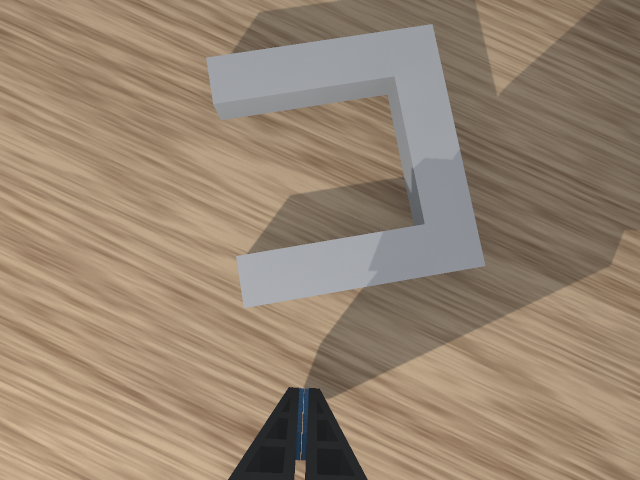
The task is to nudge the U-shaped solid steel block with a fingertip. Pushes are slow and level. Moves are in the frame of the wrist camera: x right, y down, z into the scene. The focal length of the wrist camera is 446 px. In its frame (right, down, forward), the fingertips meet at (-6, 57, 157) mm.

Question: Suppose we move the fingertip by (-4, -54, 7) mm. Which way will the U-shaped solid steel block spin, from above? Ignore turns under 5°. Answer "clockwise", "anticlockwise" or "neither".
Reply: clockwise
